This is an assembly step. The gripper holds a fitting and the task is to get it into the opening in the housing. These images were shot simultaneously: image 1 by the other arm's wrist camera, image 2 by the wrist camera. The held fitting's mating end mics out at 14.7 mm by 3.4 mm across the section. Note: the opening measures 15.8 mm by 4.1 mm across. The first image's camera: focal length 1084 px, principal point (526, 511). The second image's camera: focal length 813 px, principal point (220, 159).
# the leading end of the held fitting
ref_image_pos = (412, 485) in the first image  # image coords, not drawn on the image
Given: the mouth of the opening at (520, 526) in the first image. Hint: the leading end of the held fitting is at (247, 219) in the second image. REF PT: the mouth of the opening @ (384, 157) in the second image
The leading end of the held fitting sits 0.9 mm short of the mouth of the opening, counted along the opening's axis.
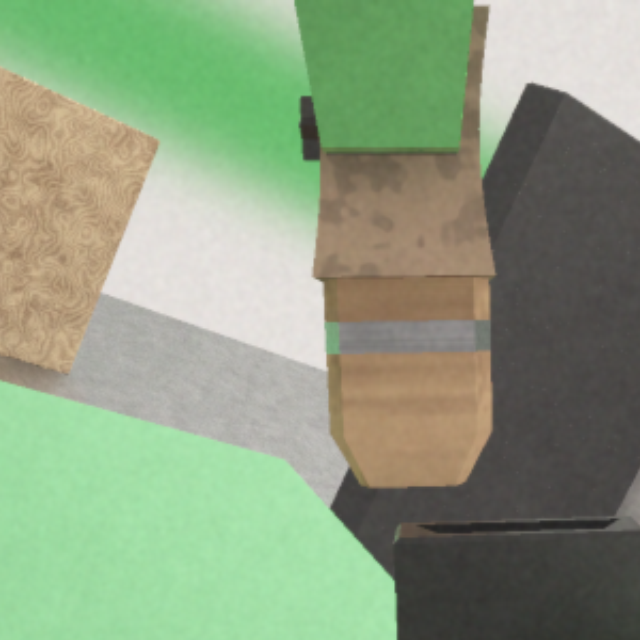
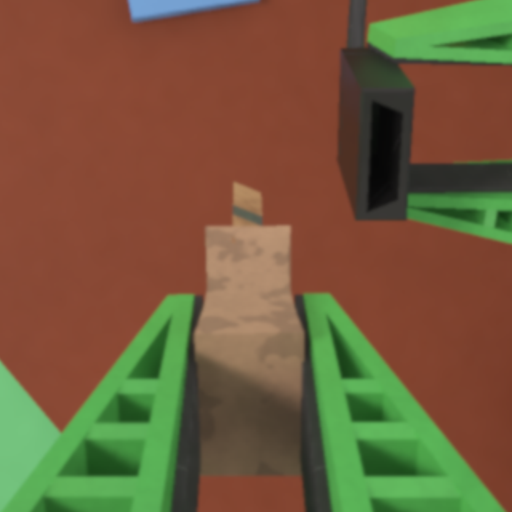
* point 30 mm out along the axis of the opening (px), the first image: (512, 106)
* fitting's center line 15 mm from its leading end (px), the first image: (407, 316)
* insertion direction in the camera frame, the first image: [0.02, 0.99, 0.16]
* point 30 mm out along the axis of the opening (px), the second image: (435, 266)
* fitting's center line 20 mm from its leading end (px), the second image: (248, 295)
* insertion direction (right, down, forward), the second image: [0.03, -0.35, 0.94]
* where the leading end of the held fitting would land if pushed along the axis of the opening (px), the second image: (247, 216)
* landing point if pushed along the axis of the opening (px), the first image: (413, 494)

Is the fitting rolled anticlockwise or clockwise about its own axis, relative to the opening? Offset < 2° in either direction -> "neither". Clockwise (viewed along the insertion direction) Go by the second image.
neither

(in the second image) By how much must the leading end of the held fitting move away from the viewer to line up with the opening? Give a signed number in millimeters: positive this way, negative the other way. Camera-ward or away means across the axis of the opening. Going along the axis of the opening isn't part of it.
-4

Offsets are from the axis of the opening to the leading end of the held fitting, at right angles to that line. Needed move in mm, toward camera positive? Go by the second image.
4 mm

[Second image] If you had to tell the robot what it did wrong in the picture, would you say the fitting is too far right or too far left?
I'd say it's too far left.

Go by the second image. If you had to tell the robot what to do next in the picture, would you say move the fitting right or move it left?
I'd say move it right.
